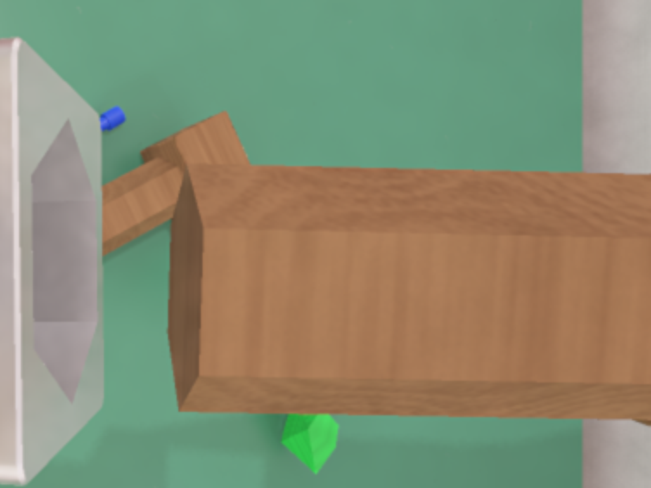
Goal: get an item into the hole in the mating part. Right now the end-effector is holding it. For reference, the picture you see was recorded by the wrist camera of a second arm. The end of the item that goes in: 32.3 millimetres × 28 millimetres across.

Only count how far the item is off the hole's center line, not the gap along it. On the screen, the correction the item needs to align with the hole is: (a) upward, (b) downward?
(a) upward
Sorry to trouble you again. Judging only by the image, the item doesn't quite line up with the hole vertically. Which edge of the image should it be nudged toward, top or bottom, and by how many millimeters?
Top, 3.5 mm
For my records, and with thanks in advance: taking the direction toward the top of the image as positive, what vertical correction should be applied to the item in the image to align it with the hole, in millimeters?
+3.5 mm
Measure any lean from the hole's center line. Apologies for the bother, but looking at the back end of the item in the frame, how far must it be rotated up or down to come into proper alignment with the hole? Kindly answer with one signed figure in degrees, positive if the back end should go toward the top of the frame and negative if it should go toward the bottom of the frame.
+2°
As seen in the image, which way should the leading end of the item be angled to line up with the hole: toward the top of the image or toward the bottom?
bottom
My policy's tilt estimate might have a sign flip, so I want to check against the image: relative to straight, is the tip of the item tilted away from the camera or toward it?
The tip is tilted toward the camera.
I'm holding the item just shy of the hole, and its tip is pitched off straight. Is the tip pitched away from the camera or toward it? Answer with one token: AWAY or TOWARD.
TOWARD
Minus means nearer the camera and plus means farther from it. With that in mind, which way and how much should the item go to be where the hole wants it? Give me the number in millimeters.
-11.2 mm
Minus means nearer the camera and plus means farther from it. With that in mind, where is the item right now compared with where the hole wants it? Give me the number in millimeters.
+11.2 mm
